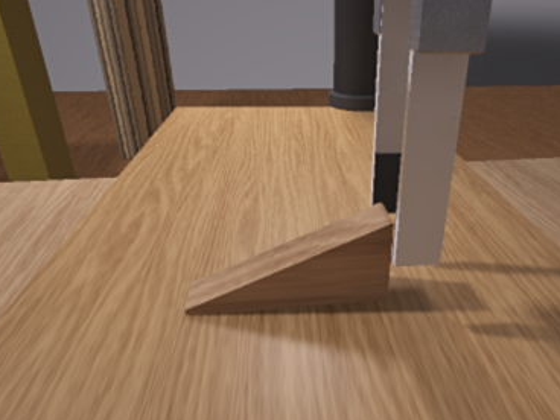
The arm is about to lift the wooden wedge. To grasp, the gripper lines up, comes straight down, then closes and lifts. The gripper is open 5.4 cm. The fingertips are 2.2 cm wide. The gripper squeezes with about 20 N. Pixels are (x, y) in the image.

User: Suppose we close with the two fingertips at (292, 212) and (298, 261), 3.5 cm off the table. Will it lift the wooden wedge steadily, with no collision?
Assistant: No.
